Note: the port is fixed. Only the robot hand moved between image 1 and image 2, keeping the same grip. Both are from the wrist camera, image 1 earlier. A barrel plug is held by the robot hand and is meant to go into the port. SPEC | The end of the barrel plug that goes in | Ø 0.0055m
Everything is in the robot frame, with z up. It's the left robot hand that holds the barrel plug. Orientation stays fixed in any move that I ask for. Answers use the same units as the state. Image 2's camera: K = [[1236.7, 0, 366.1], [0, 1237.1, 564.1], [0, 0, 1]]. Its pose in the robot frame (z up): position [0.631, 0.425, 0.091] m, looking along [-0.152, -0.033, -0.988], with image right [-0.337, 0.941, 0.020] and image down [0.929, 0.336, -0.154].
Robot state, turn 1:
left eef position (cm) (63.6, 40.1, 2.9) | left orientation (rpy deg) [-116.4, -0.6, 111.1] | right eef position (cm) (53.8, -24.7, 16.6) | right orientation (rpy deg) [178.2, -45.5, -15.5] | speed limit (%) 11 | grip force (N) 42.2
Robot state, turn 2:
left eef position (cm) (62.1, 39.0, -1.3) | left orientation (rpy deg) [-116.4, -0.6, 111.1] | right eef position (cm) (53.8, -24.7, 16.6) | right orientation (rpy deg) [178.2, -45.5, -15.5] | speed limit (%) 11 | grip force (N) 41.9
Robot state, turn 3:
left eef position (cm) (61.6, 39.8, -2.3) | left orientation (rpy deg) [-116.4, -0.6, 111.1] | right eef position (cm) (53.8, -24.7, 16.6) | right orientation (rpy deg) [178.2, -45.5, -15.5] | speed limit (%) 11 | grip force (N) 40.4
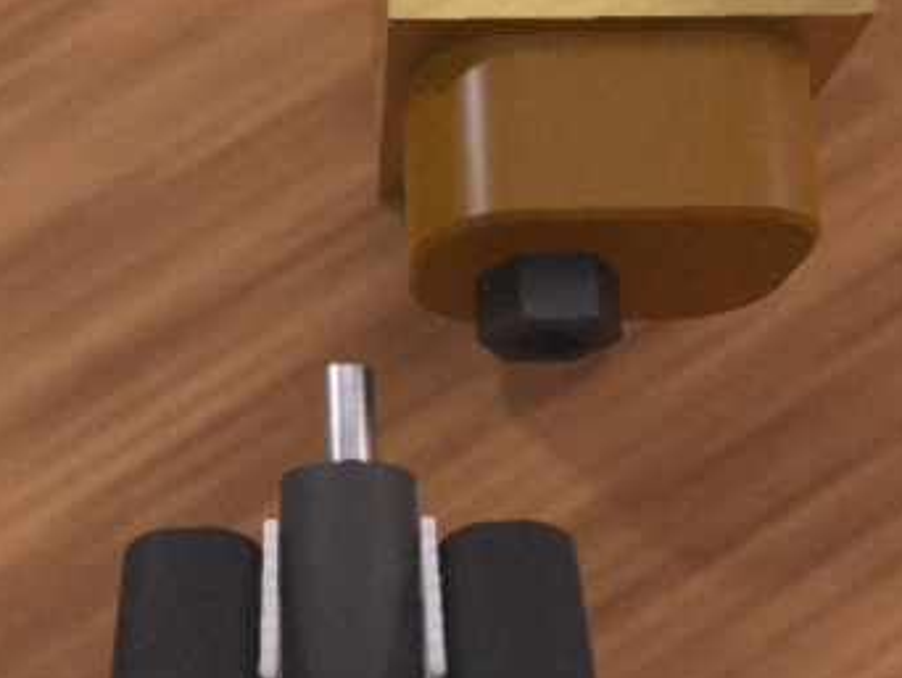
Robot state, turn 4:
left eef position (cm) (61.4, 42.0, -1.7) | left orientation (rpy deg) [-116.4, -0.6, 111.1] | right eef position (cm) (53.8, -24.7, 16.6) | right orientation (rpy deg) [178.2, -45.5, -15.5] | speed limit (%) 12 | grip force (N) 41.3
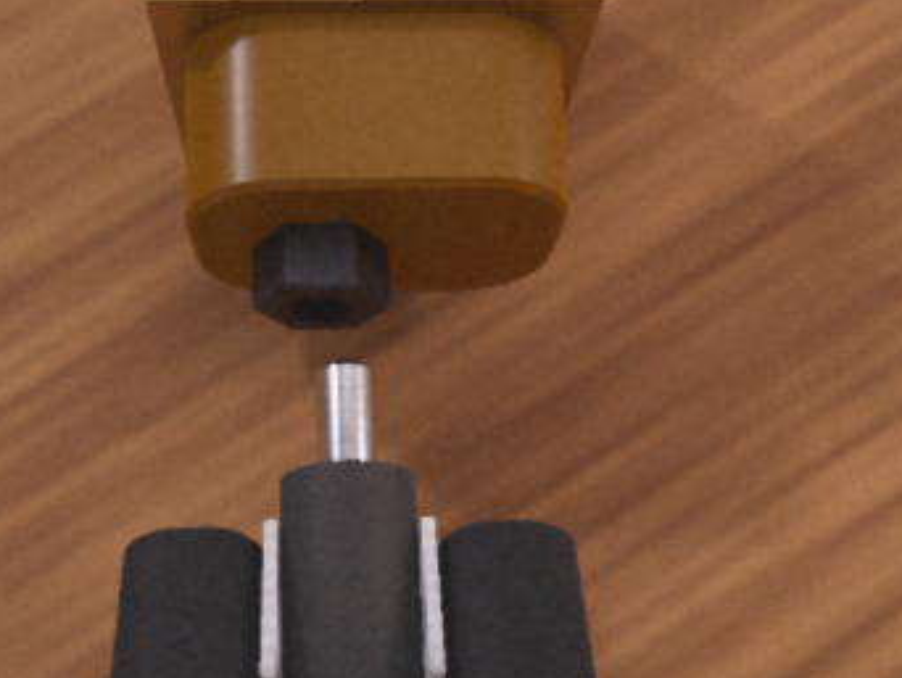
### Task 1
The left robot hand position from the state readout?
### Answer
(61.4, 42.0, -1.7)
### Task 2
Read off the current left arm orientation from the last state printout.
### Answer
[-116.4, -0.6, 111.1]
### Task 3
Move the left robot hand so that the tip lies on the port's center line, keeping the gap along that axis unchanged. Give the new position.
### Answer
(61.5, 41.8, -2.2)
